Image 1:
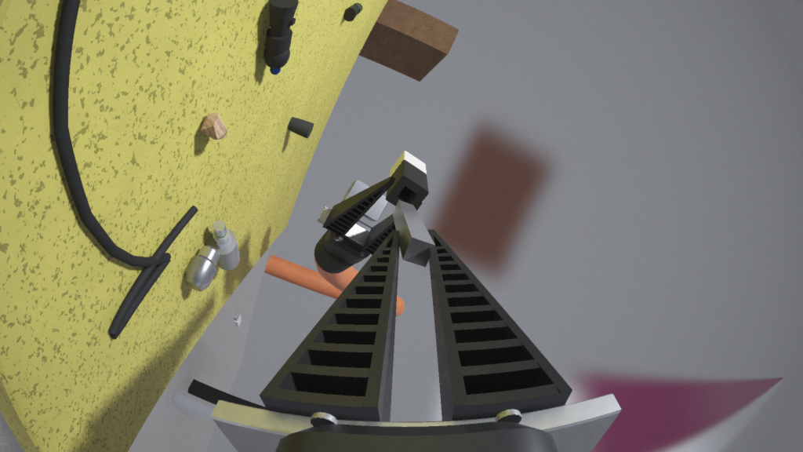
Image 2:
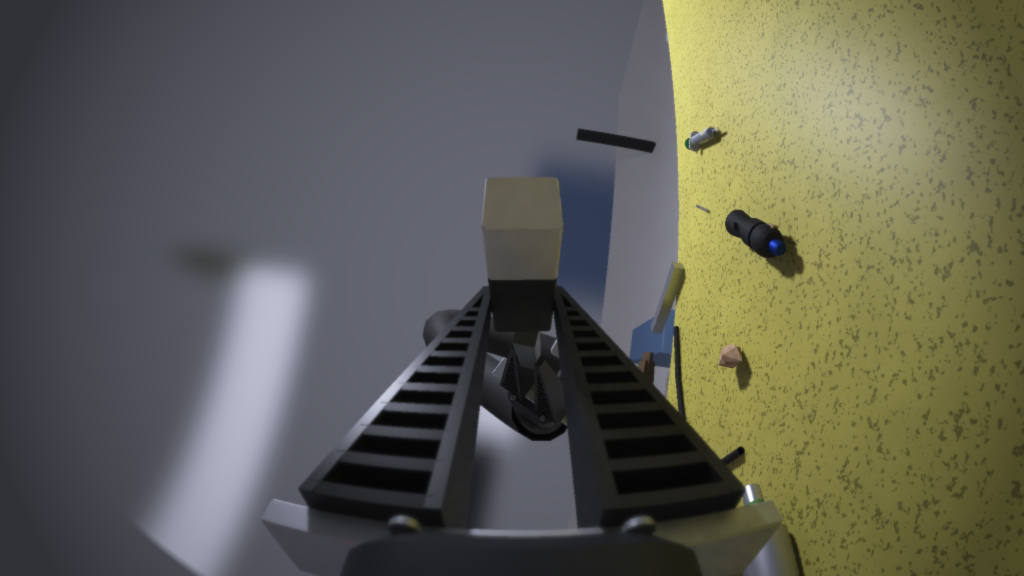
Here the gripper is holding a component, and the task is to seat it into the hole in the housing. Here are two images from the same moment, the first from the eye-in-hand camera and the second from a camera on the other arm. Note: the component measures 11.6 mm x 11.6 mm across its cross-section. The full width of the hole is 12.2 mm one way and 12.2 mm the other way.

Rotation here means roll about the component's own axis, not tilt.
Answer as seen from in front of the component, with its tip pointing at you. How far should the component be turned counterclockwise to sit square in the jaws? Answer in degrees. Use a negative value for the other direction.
-23
